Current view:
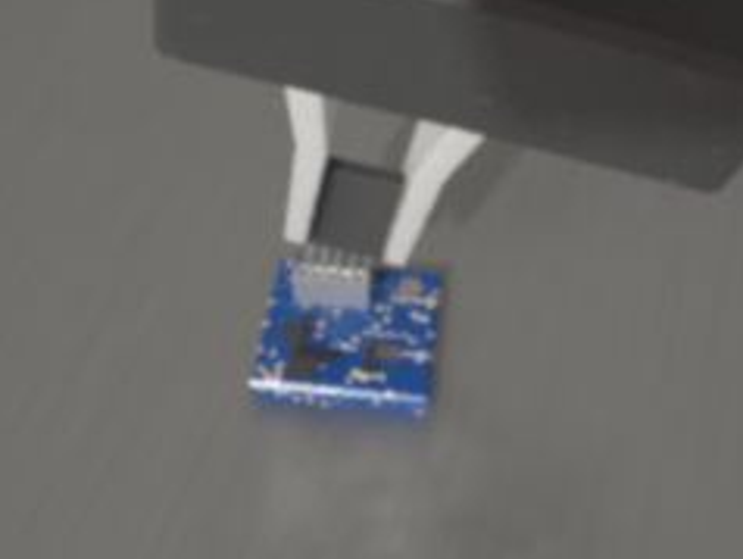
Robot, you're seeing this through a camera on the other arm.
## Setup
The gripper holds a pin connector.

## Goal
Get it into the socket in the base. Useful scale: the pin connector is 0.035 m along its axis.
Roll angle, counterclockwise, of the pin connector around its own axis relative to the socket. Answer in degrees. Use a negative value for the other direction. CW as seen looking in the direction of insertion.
1
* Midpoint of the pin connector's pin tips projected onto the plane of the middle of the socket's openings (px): [337, 277]
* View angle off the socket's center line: 40 degrees
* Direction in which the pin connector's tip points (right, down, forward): [-0.26, 0.65, 0.71]
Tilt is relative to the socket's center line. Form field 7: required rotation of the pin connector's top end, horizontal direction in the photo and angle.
Left, 13°
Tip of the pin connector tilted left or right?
Left
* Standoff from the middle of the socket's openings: 4.1 mm
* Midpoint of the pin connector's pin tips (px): [337, 266]
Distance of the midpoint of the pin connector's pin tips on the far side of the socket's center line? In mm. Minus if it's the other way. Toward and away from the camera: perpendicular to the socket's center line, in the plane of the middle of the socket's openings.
-1.3
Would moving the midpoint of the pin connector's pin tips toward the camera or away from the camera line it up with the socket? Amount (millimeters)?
Away, 1.3 mm
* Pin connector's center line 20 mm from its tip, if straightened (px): [333, 211]
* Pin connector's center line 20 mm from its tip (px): [352, 214]
